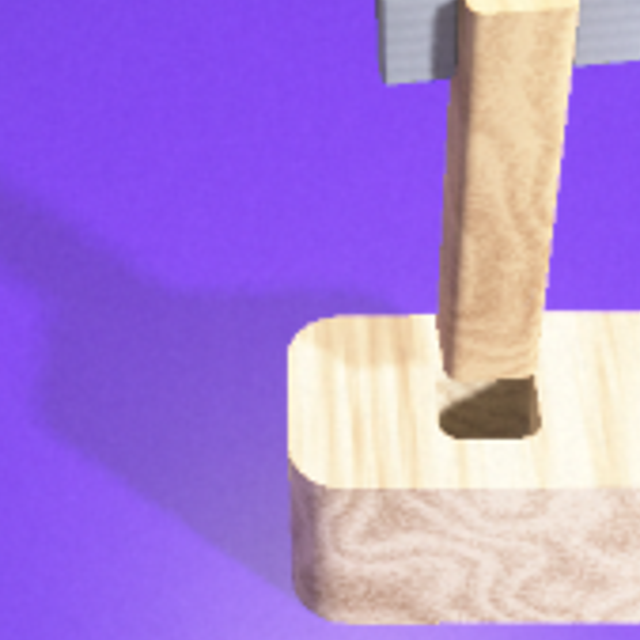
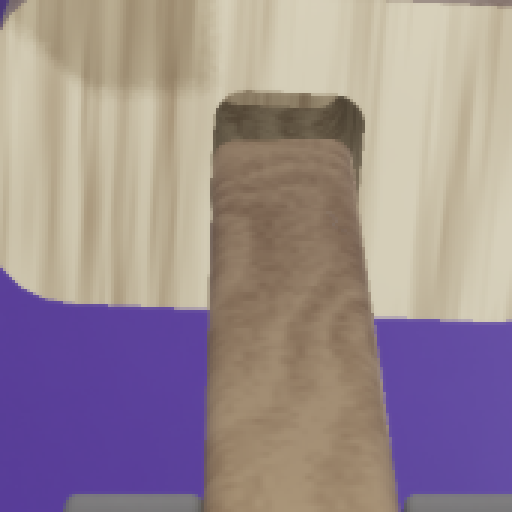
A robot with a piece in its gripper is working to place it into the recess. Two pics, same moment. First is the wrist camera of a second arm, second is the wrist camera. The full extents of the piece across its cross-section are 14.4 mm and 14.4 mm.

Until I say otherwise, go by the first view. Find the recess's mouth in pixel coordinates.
(487, 399)
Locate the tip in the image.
(485, 346)
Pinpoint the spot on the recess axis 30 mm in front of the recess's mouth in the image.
(498, 267)
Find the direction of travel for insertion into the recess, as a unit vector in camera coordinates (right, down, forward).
[0.07, 0.70, 0.71]
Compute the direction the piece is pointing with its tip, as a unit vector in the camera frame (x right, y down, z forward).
[0.07, 0.70, 0.71]
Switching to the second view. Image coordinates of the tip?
(282, 203)
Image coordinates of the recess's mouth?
(286, 163)
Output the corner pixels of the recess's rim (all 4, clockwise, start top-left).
(215, 89), (367, 96), (355, 235), (207, 228)
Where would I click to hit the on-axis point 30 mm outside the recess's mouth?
(294, 304)
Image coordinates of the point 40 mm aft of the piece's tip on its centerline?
(294, 427)
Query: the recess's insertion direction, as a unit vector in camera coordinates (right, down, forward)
[-0.03, -0.27, 0.96]
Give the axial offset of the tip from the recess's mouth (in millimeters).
11.6 mm
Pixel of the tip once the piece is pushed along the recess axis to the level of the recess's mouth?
(280, 154)
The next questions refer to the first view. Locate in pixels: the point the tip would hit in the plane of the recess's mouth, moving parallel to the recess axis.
(481, 395)
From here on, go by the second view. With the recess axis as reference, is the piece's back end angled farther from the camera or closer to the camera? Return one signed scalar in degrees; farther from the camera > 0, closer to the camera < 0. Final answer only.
0
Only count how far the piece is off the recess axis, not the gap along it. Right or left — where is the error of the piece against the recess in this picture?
Left
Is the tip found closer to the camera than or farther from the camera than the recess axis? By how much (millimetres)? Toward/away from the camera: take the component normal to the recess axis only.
closer, 1.1 mm
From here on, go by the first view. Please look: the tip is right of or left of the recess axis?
left
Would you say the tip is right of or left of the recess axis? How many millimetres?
left, 0.9 mm
